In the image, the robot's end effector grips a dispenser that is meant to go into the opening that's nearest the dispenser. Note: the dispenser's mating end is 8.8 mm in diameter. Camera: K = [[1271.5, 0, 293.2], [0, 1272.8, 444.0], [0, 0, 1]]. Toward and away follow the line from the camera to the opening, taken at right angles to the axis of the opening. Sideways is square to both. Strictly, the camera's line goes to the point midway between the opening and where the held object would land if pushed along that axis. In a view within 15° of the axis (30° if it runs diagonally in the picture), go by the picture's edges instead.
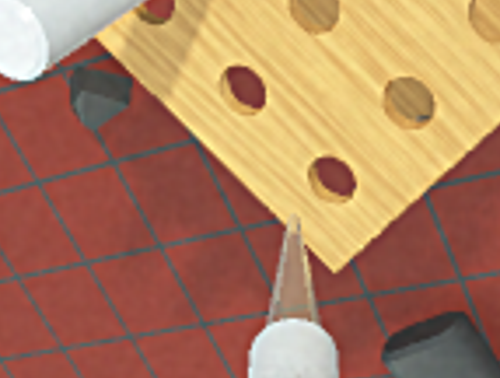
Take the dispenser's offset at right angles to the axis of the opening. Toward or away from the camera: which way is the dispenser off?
Toward the camera

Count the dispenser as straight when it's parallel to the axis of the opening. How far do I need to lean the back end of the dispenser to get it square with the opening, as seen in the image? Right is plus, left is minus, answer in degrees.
-14°

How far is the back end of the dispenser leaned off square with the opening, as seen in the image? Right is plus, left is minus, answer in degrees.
14°

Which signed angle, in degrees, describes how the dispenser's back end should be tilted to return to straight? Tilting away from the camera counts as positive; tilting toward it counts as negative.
+23°
